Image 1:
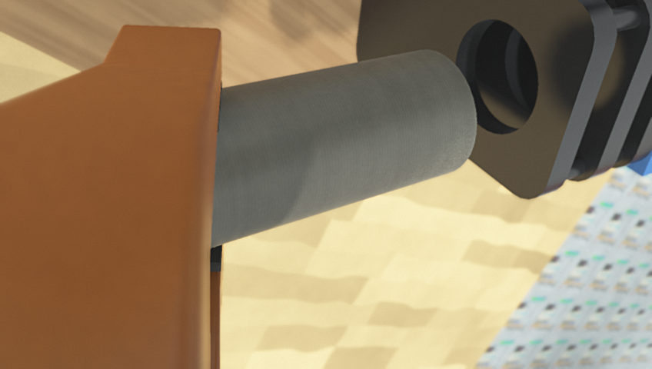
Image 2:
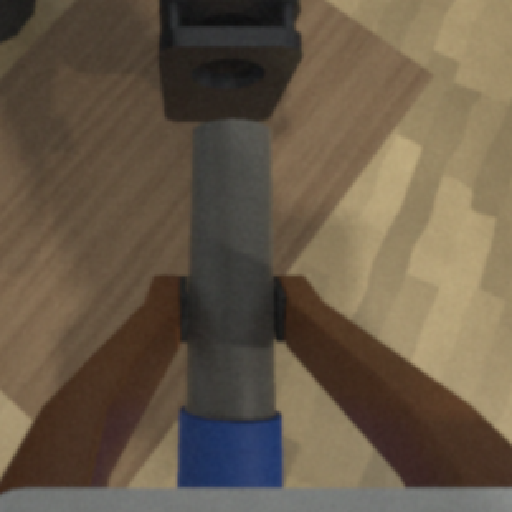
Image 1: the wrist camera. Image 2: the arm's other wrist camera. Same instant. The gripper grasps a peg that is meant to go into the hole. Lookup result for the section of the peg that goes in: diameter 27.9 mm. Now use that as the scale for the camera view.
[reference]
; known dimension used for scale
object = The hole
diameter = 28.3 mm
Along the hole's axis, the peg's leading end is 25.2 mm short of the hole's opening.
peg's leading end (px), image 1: [431, 113]
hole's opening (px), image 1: [493, 77]
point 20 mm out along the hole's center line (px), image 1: [429, 92]
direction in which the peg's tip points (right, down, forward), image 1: [0.84, -0.24, 0.49]
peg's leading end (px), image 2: [231, 132]
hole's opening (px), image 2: [227, 74]
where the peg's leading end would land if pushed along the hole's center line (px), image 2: [230, 67]
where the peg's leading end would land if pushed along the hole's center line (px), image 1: [514, 92]
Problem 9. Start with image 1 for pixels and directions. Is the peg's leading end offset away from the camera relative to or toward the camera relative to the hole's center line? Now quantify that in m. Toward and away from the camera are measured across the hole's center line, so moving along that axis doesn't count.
toward, 0.006 m
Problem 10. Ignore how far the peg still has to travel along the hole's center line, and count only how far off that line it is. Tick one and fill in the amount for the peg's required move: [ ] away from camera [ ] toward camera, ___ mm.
Away from camera, 6 mm
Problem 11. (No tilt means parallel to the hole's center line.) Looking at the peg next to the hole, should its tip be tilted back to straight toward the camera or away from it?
Its tip should be tilted back toward the camera.
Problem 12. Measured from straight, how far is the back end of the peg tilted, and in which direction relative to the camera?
2.3°, toward the camera
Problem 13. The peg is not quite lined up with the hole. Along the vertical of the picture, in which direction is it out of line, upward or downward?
Downward
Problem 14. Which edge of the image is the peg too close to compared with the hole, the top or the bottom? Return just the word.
bottom
